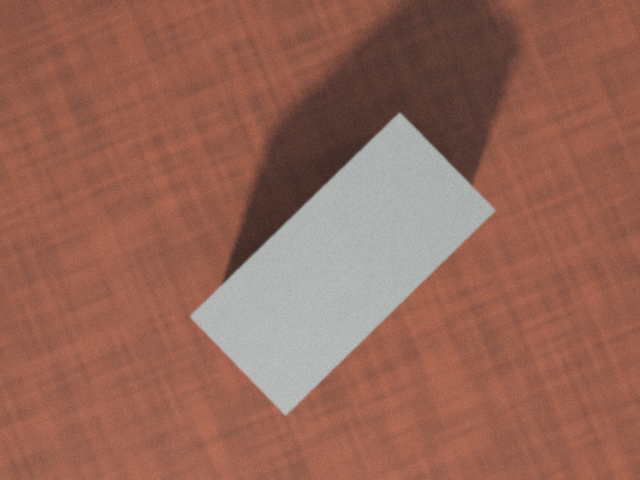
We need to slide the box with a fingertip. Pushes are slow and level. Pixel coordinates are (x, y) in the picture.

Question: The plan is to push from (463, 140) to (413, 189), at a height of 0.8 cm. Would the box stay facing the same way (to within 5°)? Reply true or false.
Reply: true
